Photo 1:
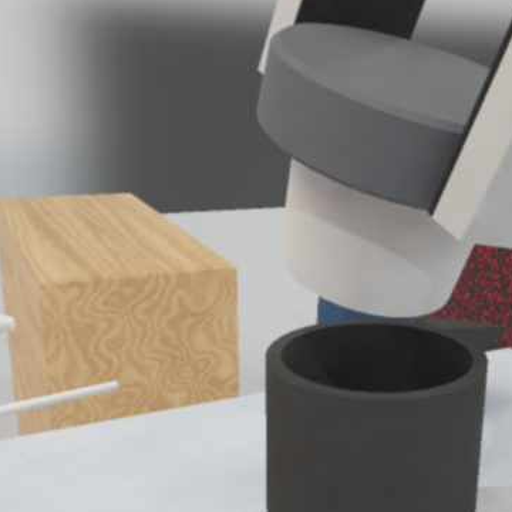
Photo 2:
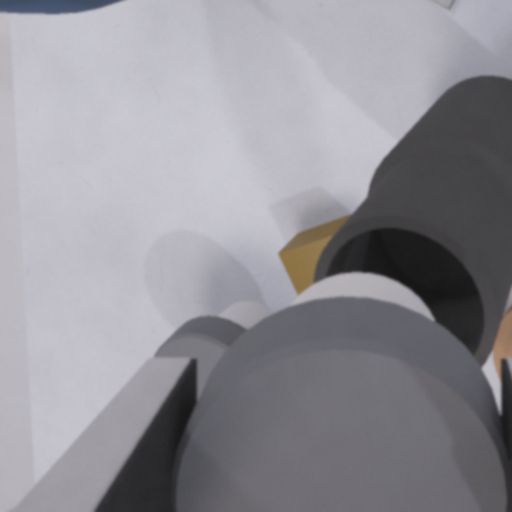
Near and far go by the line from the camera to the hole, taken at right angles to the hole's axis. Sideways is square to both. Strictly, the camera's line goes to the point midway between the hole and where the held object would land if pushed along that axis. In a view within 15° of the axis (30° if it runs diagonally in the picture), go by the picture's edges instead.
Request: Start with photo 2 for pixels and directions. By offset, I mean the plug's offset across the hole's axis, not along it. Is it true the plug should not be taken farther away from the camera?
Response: Yes
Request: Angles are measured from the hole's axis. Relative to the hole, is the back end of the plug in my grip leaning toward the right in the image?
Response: Yes
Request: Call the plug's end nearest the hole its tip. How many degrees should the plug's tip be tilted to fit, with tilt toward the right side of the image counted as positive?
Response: 14°
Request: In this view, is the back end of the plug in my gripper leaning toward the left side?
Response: No
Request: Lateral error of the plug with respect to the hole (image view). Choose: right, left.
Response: Left
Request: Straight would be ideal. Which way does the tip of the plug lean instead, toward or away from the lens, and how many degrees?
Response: Away from the lens, 11°
